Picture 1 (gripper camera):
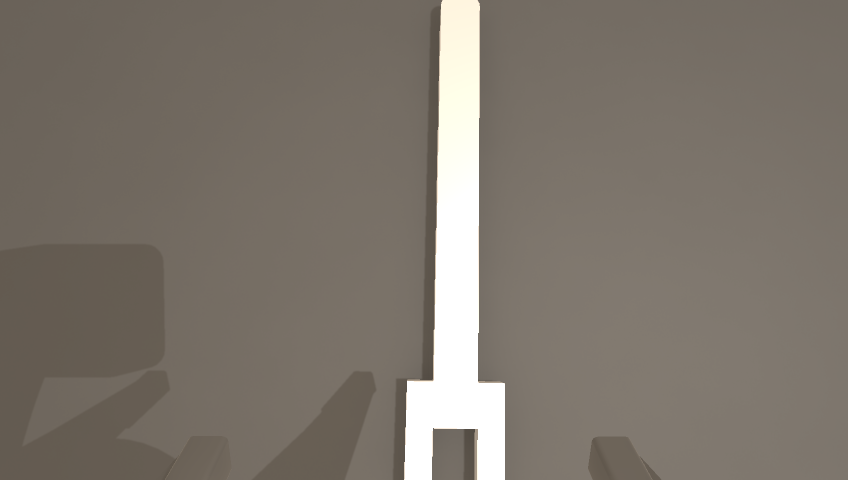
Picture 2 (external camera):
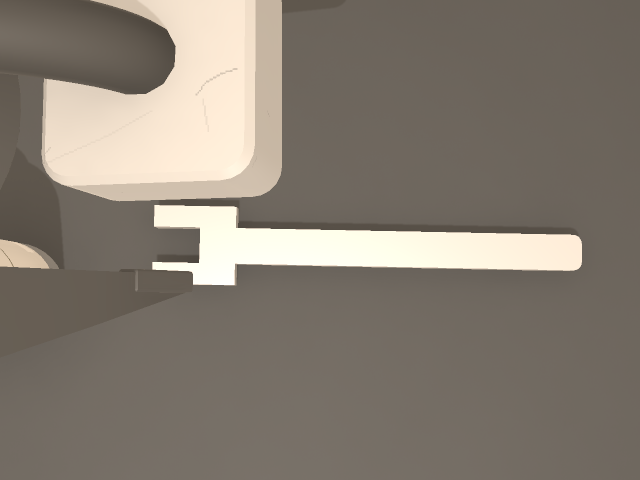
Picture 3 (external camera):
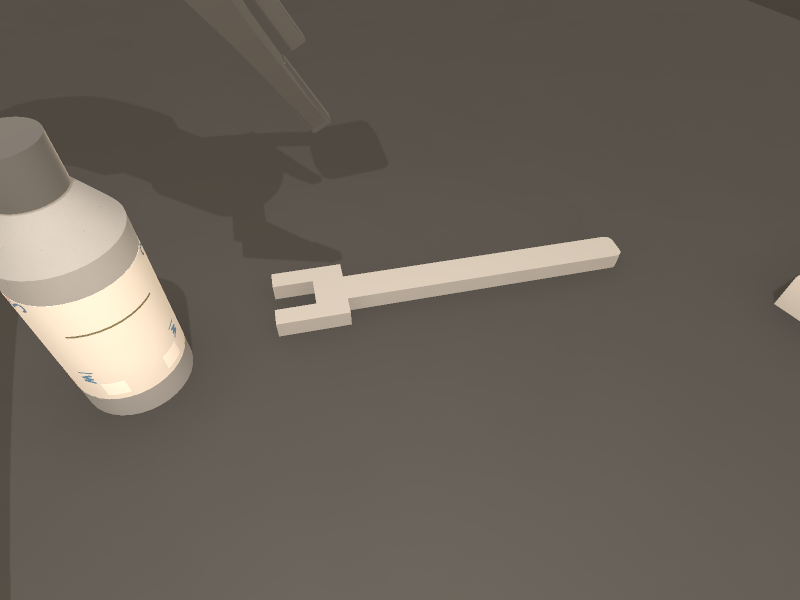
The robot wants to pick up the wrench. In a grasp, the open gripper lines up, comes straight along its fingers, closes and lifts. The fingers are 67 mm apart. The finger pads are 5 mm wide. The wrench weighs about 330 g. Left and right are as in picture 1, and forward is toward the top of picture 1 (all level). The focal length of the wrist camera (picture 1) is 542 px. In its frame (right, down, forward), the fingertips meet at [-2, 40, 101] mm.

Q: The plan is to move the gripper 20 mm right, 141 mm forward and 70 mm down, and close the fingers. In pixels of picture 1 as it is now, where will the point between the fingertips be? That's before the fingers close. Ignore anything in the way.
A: [468, 6]

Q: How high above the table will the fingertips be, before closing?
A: 53 mm

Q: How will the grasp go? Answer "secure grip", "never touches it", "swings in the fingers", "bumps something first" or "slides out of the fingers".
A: never touches it
